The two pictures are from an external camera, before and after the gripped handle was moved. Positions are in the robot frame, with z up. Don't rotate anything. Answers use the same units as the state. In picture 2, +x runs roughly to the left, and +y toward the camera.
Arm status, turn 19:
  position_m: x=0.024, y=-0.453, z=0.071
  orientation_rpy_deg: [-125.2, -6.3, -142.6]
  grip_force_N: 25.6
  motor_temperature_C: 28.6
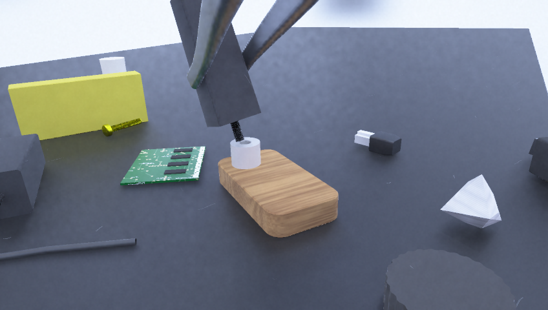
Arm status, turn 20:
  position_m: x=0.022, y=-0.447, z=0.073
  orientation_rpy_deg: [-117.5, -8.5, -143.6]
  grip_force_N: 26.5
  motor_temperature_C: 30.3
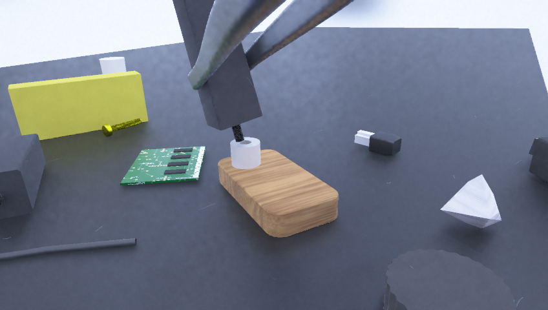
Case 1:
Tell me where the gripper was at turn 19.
x=0.024, y=-0.453, z=0.071
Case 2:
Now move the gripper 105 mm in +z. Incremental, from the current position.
x=0.000, y=0.000, z=0.105
